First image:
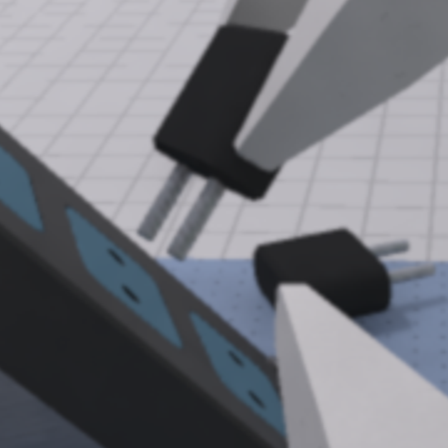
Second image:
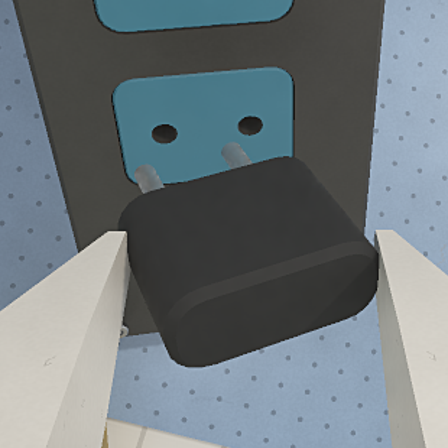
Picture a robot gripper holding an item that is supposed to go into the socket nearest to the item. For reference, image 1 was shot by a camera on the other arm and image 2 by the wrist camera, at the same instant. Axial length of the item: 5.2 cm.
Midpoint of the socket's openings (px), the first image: (123, 275)
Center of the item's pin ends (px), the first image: (158, 247)
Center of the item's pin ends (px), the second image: (187, 160)
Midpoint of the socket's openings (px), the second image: (207, 129)
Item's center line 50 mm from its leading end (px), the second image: (277, 304)
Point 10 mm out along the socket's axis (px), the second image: (211, 159)
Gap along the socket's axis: 11.0 mm
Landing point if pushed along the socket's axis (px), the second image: (184, 127)
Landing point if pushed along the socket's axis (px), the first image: (123, 281)

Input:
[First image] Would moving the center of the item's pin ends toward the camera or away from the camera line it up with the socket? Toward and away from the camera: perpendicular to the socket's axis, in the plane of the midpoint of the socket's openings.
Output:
Away

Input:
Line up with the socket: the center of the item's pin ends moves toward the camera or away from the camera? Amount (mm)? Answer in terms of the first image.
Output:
Away, 5.2 mm

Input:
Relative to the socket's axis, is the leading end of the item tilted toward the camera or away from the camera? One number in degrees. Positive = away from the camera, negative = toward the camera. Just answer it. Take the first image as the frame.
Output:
-9

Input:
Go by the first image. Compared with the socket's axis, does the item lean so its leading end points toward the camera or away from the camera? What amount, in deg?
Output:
Toward, 9°

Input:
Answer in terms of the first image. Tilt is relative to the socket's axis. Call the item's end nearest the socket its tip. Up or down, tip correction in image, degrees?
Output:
Up 15°

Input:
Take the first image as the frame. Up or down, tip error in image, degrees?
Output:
Down 15°

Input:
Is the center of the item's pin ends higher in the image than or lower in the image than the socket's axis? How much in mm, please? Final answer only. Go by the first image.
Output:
Lower, 1.0 mm

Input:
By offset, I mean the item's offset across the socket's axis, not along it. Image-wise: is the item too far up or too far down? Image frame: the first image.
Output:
Too far down

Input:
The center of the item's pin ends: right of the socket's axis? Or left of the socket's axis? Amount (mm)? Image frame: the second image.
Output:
Left, 5.1 mm
